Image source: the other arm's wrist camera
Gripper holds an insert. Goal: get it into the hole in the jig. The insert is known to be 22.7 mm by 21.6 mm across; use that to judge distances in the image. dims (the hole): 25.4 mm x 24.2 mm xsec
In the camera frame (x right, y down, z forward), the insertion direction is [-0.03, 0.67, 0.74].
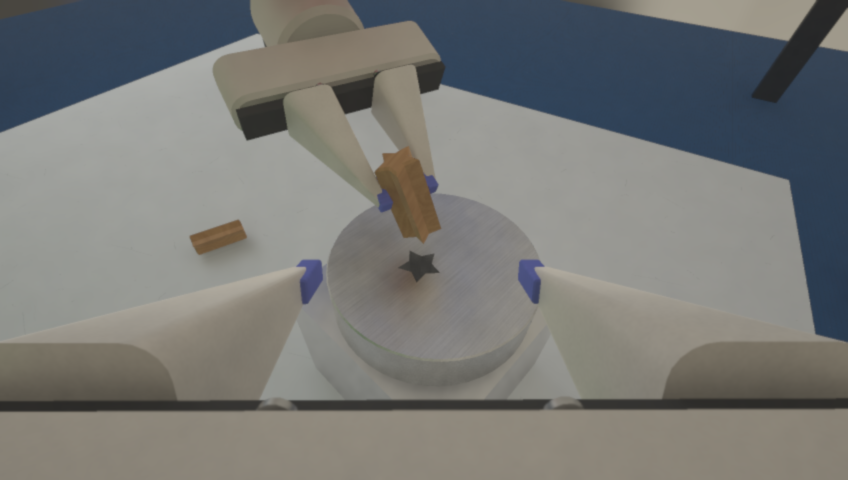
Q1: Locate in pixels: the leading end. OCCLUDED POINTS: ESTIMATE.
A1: [422, 230]
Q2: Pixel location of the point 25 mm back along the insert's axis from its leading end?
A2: [410, 199]
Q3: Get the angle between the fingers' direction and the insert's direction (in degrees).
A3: 64.3
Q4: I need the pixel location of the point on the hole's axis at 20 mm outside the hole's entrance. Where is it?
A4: [420, 241]
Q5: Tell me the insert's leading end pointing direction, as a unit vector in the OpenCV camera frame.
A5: [0.25, 0.61, 0.75]
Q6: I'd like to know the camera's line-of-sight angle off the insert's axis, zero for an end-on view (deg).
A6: 44.2
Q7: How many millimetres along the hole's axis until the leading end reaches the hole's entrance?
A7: 17.2 mm
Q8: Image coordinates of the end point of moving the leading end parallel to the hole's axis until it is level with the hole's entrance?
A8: [421, 250]
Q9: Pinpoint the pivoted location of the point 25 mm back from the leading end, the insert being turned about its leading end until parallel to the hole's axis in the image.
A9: [423, 196]
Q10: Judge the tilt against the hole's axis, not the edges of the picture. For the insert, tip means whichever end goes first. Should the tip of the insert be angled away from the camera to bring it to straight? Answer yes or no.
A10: no
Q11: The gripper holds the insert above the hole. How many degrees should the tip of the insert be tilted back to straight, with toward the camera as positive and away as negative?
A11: +3.6°
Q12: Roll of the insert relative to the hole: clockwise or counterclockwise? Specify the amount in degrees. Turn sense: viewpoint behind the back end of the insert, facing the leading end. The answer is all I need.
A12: 12.4 deg counterclockwise
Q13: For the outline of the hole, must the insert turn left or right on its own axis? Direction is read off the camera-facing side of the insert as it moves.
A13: left
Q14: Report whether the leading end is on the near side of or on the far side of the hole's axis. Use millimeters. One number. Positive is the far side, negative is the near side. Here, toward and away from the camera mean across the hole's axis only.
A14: 12.2
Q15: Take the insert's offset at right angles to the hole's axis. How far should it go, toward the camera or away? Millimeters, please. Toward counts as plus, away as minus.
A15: +12.2 mm
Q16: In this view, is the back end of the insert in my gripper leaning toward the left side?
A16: Yes
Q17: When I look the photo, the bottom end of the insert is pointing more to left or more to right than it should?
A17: right
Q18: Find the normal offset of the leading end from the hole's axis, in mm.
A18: 12.3
